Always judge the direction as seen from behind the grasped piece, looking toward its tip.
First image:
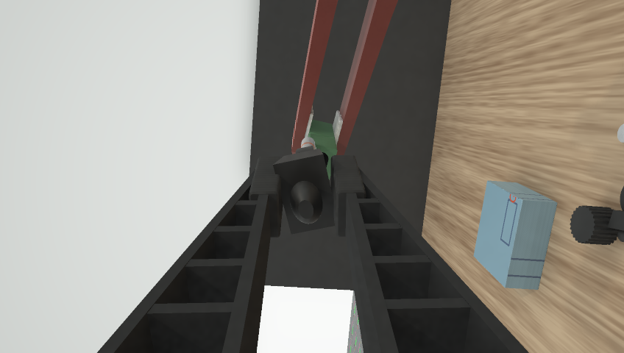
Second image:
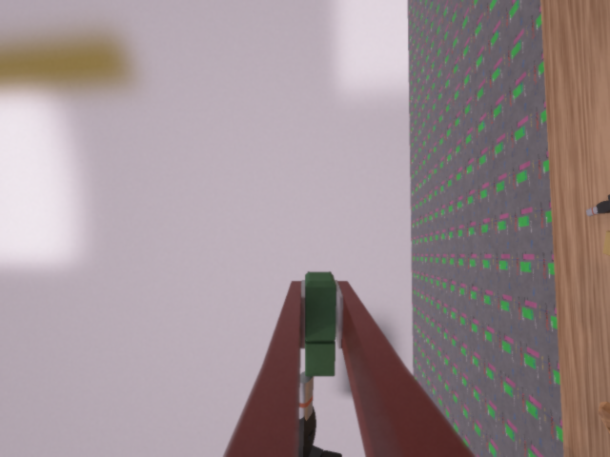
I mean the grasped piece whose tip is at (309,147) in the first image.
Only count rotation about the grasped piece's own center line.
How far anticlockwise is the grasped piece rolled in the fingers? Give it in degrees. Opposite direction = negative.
12
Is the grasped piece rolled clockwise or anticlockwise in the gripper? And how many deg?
Anticlockwise, 12°
